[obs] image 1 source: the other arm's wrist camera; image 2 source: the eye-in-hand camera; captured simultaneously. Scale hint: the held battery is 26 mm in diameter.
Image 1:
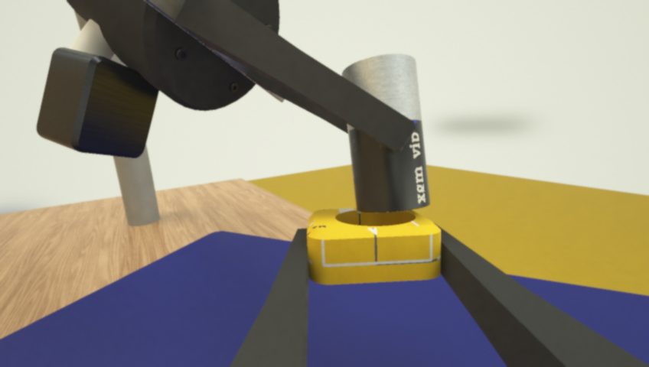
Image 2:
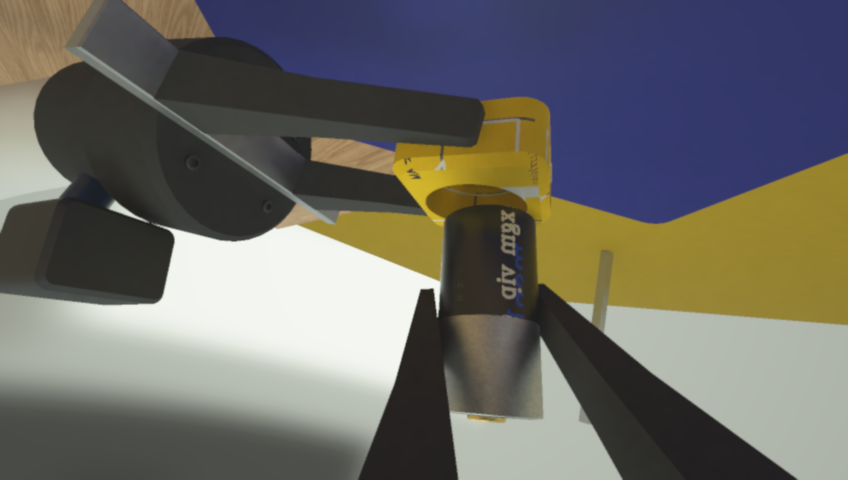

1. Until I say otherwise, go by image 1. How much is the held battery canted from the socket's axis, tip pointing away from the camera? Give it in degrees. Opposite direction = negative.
-3.0
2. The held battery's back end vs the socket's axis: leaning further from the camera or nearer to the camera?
further
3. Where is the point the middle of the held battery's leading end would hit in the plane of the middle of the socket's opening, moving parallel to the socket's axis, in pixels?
[392, 213]
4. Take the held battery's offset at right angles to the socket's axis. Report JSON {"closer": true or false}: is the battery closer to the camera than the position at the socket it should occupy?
{"closer": false}
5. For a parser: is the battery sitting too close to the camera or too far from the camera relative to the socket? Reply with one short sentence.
It is too far from the camera.
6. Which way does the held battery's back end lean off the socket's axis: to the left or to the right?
left
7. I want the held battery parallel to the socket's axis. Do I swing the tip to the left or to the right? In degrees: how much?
left, 4.8 degrees
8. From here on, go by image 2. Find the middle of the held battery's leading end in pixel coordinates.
[488, 224]
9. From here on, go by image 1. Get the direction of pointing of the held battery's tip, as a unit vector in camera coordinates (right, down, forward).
[0.11, 0.99, 0.03]
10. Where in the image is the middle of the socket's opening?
[374, 216]
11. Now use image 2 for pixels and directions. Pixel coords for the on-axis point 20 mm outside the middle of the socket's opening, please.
[469, 277]
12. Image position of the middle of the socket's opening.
[475, 207]
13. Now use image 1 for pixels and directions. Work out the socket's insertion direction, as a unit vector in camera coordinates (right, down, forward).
[0.04, 0.99, 0.10]
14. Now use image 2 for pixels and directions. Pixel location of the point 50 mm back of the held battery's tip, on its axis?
[486, 415]
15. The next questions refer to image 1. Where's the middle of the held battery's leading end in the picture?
[392, 207]
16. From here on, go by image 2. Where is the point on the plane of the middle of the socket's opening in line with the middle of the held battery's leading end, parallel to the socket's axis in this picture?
[489, 216]
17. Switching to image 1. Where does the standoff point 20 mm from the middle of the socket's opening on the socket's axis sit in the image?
[373, 159]
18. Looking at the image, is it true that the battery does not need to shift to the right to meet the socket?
Yes
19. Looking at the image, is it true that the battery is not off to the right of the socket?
No
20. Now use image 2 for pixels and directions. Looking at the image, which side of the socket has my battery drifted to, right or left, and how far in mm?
Right, 4 mm
